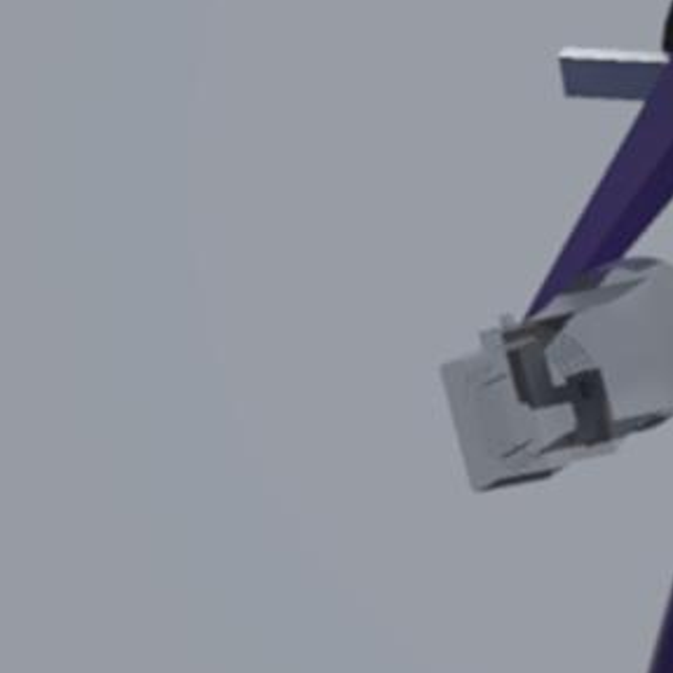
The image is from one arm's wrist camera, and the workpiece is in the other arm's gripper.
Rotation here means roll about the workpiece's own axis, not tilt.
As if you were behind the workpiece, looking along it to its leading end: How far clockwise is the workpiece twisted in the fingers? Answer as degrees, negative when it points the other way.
+16
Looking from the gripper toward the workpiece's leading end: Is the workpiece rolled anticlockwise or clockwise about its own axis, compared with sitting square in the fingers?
clockwise
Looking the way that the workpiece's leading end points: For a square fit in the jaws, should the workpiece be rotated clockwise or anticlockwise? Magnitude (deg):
anticlockwise, 16°
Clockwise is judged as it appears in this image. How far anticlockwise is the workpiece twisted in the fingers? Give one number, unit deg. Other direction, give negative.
+16
